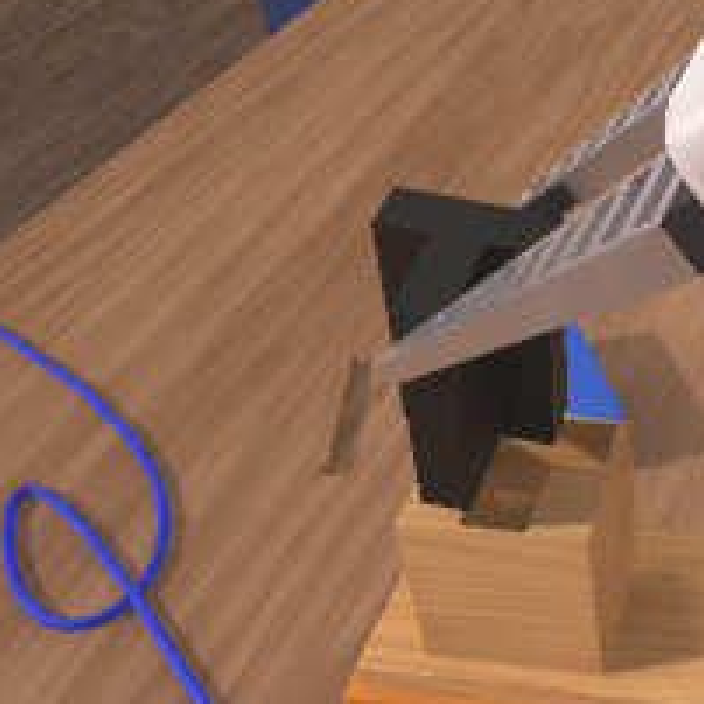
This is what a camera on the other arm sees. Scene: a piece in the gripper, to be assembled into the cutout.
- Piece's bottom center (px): (471, 448)
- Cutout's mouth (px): (517, 470)
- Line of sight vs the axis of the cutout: 50°
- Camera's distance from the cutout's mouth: 25.3 cm
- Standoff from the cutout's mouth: 9.2 mm
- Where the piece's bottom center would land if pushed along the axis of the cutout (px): (477, 483)
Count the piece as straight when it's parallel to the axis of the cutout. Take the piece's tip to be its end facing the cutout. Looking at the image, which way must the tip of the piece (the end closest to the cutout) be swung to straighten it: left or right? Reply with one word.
right
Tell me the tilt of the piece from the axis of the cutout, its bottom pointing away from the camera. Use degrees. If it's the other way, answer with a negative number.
10
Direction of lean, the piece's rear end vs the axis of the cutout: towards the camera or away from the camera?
Towards
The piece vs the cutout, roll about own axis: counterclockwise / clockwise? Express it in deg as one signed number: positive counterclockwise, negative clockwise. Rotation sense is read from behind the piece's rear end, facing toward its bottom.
-1
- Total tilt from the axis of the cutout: 10°
